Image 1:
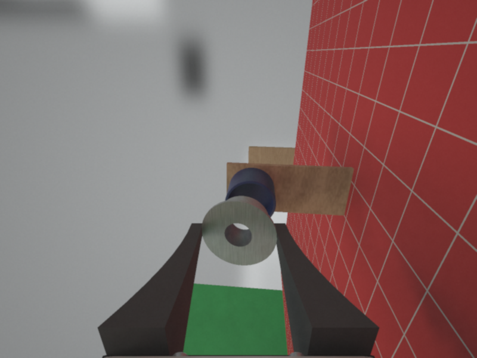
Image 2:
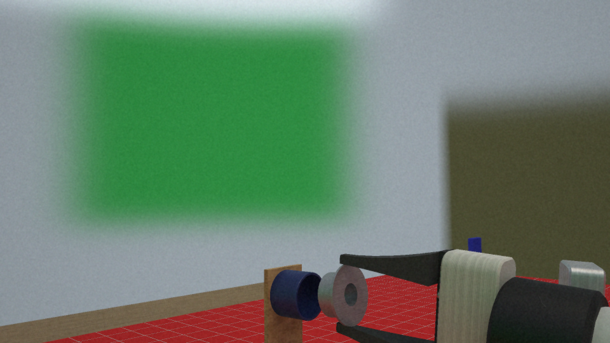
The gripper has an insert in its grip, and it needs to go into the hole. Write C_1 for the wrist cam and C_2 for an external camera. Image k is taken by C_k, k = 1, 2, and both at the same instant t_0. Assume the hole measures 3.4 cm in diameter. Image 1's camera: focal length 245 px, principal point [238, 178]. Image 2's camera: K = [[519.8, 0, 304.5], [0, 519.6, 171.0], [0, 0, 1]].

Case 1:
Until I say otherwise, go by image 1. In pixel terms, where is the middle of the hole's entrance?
[250, 204]
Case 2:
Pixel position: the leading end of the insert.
[243, 218]
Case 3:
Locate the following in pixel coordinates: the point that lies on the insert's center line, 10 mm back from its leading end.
[240, 227]
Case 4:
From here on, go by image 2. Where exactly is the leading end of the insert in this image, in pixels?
[331, 294]
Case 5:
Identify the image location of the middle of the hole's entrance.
[310, 296]
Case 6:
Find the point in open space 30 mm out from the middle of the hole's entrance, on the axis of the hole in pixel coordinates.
[341, 301]
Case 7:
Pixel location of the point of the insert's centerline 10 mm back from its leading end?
[342, 294]
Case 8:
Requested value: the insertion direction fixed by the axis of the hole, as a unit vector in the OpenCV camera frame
[-0.77, 0.04, 0.64]
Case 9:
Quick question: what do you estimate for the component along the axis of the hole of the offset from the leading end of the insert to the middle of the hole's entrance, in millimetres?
20.2
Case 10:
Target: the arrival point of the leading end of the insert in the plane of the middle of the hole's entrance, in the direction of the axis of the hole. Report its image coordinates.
[311, 291]
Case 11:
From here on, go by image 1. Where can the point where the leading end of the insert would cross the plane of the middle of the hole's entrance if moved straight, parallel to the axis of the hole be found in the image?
[245, 203]
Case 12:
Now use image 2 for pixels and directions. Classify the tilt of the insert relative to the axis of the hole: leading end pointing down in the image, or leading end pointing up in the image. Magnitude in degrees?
6° down
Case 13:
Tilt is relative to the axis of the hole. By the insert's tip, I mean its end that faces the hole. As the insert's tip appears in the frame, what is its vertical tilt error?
Tip tilted down
